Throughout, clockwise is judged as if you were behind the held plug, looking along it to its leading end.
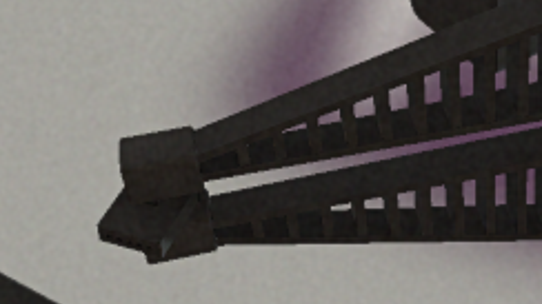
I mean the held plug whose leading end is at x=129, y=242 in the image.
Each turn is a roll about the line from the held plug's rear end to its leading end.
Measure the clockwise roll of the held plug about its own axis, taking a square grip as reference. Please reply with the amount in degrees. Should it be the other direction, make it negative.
-8
